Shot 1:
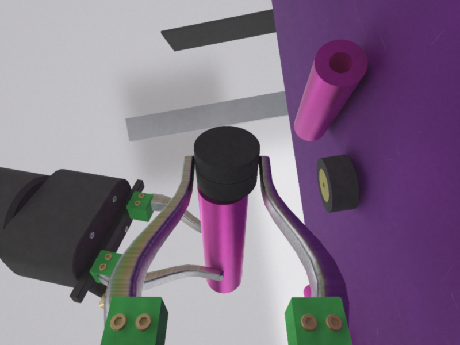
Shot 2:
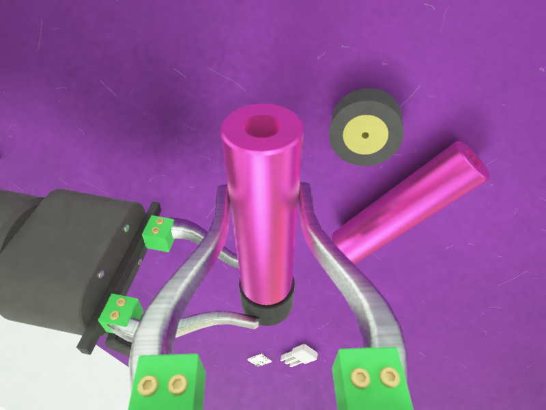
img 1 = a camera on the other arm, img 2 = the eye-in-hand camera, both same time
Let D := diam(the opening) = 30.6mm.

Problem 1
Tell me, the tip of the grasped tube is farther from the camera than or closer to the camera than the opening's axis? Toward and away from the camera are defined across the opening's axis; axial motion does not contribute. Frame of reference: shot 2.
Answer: Closer
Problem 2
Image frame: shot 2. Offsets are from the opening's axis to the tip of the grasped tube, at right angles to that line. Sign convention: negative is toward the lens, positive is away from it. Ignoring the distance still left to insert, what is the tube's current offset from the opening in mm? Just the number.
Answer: -2.1
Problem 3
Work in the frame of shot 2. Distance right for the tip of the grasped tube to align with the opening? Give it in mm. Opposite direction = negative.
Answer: 0.1
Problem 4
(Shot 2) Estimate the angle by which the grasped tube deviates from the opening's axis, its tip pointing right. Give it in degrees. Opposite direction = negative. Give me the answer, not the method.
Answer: 0
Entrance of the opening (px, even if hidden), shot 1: (226, 178)
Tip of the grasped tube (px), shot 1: (223, 184)
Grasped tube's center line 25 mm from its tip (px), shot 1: (223, 211)
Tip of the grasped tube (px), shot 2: (266, 281)
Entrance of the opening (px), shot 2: (266, 282)
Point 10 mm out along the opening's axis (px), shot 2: (266, 274)
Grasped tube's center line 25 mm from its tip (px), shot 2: (265, 257)
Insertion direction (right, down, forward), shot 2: [0.01, 0.66, 0.75]
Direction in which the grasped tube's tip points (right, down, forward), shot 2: [0.01, 0.66, 0.75]
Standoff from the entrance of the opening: 5.6 mm
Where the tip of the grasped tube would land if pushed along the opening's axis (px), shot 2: (266, 285)
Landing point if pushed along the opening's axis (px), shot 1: (223, 177)
